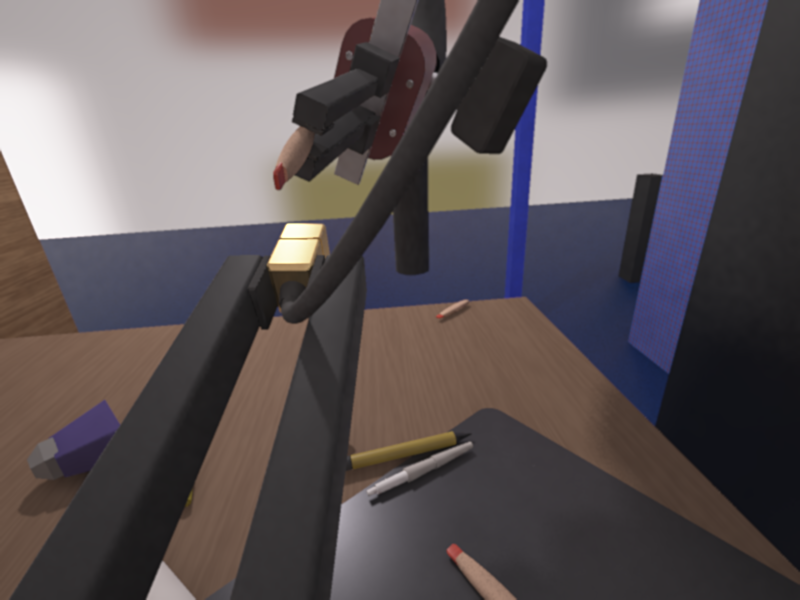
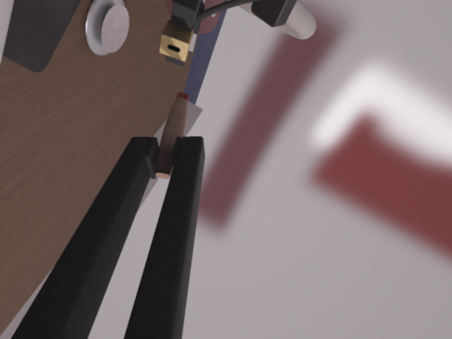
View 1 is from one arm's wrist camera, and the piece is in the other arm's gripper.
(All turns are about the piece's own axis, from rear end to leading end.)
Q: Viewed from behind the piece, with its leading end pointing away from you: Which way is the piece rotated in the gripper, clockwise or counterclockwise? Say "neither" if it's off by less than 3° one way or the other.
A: clockwise
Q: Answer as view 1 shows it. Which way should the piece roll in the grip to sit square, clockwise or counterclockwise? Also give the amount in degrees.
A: clockwise, 19°
